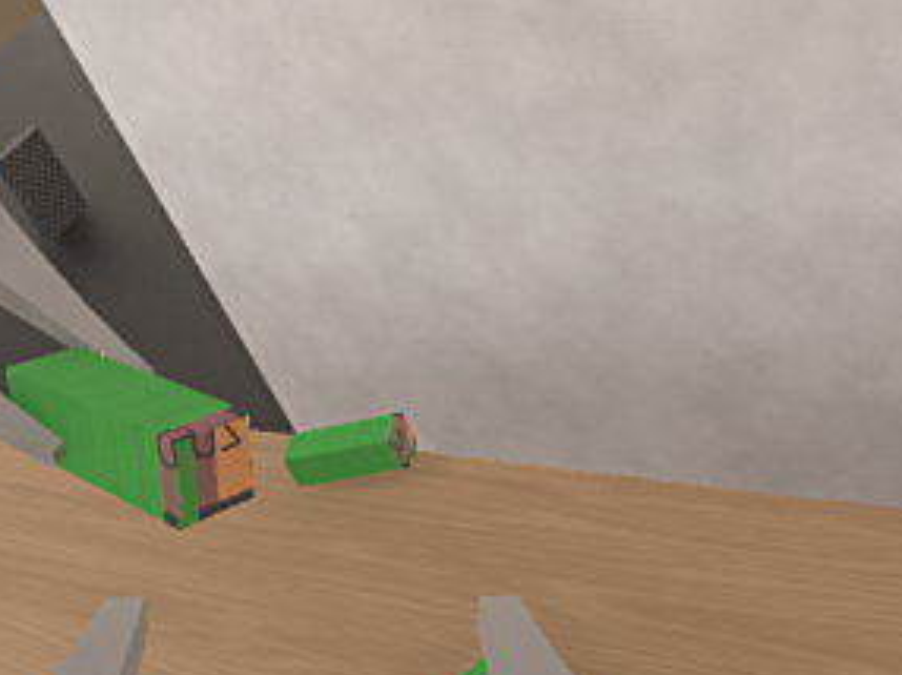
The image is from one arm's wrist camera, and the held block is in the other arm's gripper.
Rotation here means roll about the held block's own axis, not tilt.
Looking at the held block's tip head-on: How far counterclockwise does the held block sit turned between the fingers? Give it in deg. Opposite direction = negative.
-19.2
